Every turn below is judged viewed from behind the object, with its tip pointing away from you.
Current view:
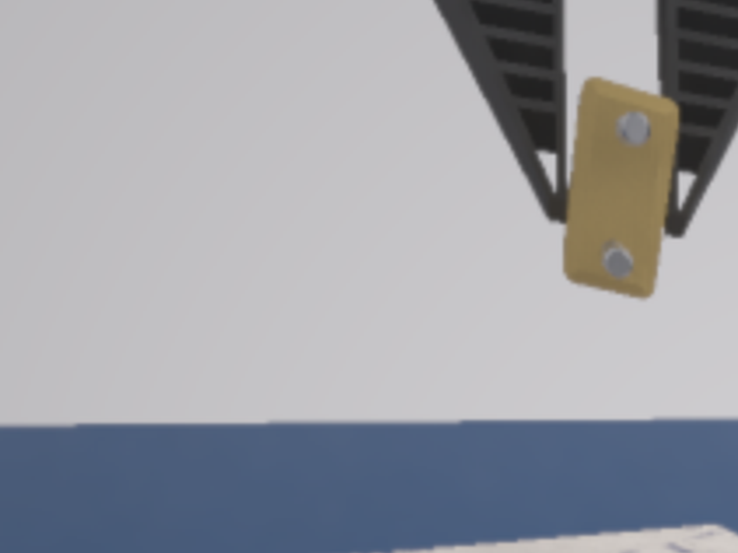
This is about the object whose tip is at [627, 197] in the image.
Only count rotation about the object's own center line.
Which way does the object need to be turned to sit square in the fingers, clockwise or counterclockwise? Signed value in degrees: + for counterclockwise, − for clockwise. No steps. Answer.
-7
